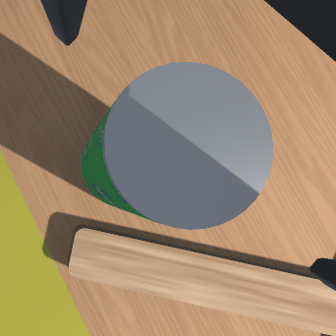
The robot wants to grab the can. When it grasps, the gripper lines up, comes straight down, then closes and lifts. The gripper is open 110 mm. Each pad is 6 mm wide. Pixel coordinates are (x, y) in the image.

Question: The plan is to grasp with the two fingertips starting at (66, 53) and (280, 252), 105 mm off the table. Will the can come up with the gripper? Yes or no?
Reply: Yes
